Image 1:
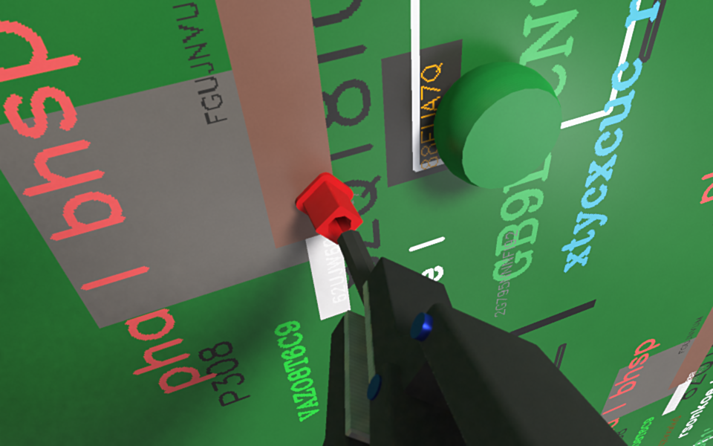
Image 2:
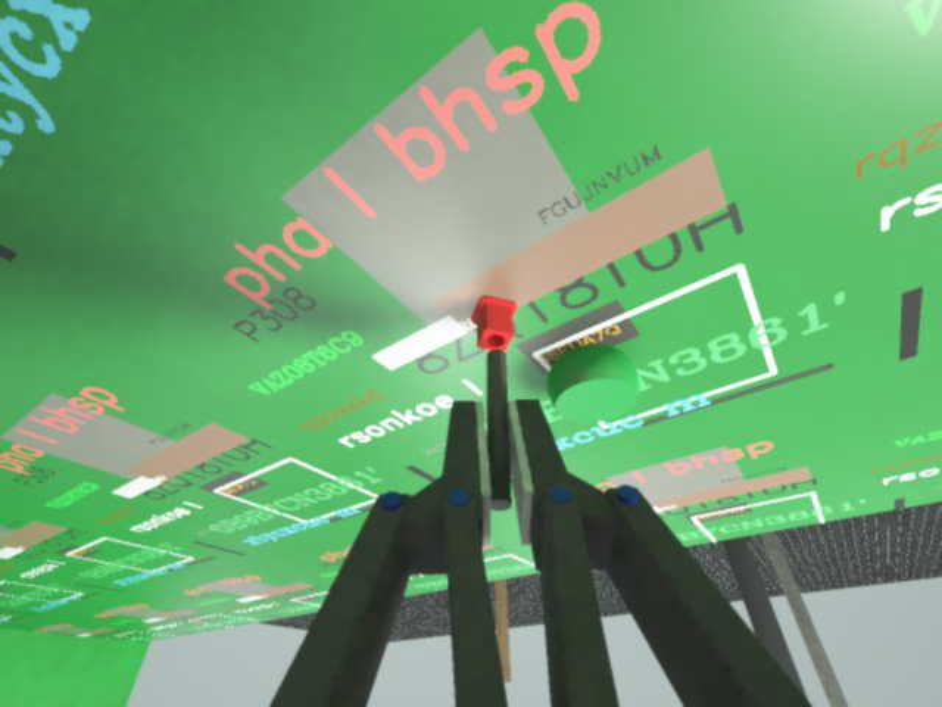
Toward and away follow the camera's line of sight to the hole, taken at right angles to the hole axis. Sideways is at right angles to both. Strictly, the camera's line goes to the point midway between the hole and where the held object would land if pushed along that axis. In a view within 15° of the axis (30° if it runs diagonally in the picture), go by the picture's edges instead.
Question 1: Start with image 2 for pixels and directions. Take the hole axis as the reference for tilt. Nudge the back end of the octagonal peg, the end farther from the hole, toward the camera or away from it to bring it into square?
Away from it
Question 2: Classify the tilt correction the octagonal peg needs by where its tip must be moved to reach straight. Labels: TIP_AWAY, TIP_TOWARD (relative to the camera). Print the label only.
TIP_TOWARD
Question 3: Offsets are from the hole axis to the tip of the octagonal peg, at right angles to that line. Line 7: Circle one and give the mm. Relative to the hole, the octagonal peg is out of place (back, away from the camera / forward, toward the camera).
Back, away from the camera, 1 mm
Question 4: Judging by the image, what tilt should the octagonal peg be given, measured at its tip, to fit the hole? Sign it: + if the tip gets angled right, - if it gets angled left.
-2°
